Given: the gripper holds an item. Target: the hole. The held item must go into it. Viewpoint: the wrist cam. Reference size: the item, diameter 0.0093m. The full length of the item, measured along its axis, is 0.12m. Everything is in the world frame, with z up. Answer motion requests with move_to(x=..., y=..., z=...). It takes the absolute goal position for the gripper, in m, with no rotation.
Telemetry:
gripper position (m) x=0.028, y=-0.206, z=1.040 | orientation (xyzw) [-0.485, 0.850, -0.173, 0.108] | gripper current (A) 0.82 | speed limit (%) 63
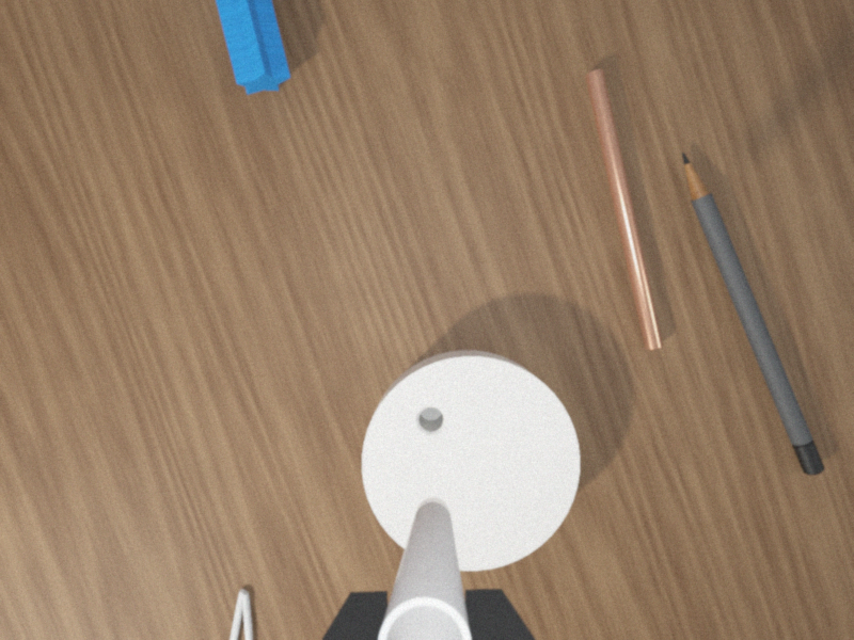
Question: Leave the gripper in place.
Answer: move_to(x=0.028, y=-0.206, z=1.040)

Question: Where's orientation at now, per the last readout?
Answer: [-0.485, 0.850, -0.173, 0.108]
